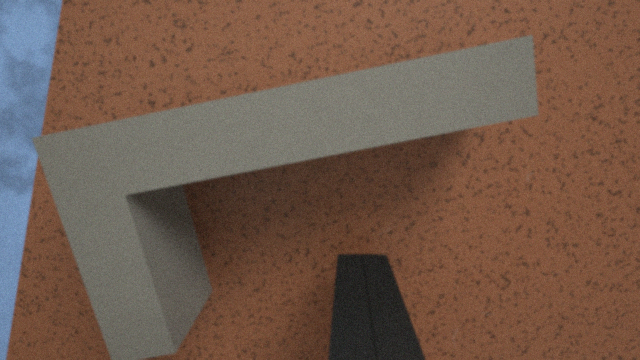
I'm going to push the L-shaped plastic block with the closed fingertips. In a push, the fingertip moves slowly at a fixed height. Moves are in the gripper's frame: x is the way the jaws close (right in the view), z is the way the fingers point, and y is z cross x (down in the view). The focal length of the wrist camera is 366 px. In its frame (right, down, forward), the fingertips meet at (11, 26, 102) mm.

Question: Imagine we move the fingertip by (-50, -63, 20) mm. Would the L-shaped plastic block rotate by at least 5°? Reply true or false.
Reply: true

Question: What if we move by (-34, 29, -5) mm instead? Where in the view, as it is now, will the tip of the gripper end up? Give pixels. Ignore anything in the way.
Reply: (245, 354)

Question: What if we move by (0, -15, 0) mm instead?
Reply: (362, 230)

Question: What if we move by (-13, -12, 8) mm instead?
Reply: (312, 220)

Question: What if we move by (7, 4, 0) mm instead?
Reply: (383, 284)
